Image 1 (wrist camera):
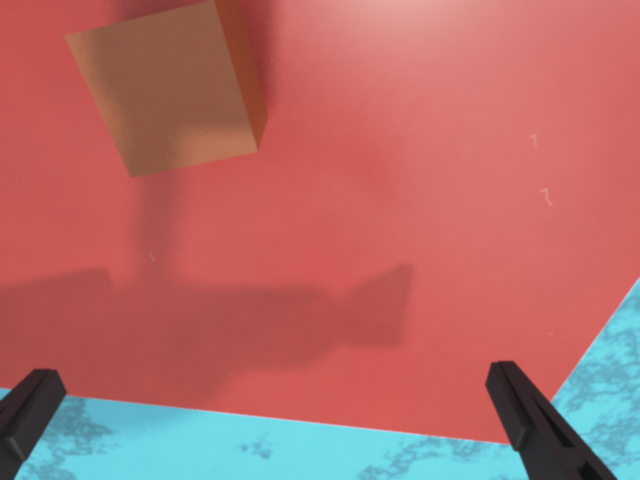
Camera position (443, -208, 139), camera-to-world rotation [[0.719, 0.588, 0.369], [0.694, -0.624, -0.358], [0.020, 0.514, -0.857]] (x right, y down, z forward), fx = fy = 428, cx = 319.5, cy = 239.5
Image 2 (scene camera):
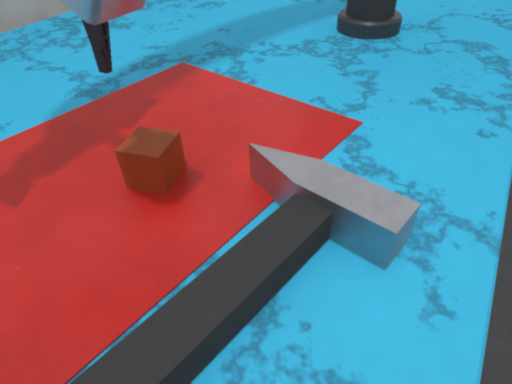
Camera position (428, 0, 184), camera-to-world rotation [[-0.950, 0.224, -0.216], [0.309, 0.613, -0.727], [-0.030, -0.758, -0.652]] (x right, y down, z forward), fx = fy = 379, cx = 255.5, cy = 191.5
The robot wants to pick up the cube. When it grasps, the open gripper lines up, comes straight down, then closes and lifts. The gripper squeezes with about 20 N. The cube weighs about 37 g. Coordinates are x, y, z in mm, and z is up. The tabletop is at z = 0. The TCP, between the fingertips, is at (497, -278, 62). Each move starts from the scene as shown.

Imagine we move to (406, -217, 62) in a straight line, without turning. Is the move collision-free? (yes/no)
yes

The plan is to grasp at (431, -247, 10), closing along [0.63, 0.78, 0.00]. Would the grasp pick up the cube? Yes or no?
Yes

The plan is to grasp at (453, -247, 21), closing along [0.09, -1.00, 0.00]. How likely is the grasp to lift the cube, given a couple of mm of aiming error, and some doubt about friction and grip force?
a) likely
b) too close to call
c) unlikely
c
